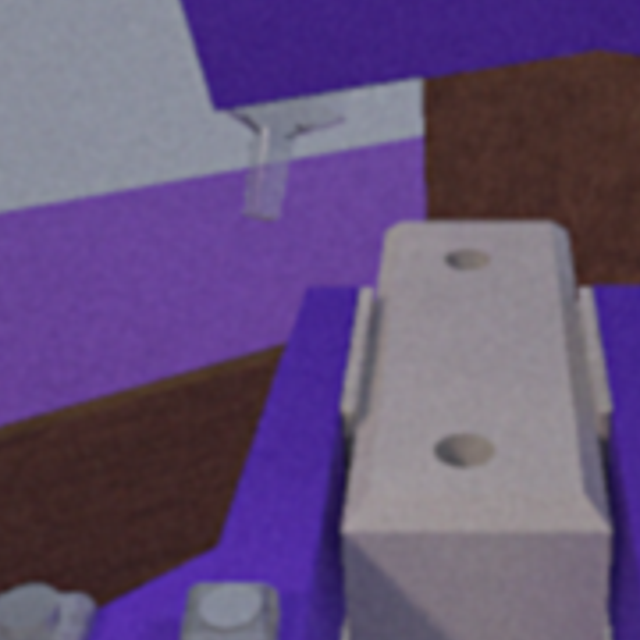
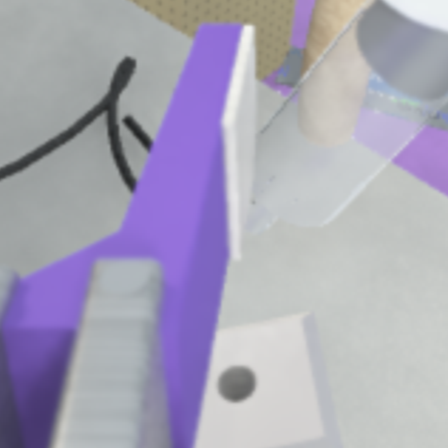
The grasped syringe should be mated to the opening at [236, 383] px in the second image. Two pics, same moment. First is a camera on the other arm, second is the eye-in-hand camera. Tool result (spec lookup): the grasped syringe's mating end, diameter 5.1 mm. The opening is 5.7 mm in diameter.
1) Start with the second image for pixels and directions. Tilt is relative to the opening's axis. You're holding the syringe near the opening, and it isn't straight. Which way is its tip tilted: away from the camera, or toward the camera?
away

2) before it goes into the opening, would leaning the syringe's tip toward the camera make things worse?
no

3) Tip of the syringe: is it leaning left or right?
Left.

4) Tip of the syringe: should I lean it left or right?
Right.

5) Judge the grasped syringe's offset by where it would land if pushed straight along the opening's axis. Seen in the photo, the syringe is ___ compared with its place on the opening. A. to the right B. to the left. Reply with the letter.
A

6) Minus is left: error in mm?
6.3 mm

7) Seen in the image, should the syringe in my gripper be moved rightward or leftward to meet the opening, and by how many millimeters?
Leftward, 6.3 mm

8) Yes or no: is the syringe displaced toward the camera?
No

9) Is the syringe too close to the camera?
No.

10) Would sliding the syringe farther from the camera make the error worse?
Yes
